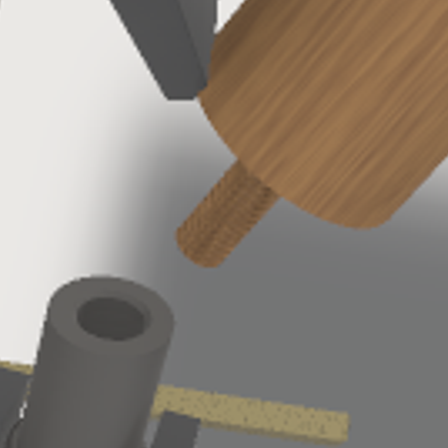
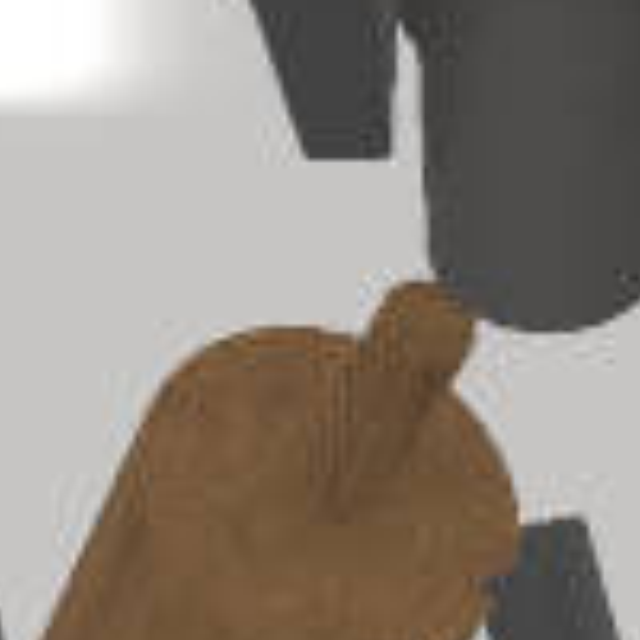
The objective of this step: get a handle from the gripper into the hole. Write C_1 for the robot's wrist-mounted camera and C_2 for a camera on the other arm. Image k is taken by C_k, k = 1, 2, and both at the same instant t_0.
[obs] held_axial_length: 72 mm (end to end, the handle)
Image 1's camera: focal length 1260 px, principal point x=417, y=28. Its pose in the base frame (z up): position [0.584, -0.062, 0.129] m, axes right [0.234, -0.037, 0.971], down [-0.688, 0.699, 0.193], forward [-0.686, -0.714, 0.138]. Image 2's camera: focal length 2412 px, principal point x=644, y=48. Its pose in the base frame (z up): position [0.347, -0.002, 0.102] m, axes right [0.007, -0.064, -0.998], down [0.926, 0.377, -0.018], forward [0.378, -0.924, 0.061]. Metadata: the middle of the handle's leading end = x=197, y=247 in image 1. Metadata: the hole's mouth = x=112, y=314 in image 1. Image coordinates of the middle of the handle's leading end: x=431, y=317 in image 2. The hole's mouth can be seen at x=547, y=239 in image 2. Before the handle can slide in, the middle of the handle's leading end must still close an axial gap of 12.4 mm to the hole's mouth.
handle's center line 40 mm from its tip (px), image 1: x=375, y=44
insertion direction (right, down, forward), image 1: [-0.29, 0.88, 0.36]
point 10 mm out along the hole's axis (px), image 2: x=547, y=327
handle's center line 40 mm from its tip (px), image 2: x=271, y=594
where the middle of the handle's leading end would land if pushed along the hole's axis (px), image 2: x=426, y=209
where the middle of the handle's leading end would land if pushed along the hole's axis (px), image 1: x=178, y=318
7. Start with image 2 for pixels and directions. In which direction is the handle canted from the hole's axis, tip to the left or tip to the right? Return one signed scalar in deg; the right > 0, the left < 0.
22
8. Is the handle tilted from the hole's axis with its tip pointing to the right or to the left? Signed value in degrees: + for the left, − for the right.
-22
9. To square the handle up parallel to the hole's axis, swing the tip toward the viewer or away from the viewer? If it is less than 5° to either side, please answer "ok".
ok
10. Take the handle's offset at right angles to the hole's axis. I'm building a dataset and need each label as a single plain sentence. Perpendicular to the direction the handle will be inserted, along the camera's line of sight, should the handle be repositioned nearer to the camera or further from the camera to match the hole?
It should be repositioned nearer to the camera.
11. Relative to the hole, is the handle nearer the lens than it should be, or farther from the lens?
Farther
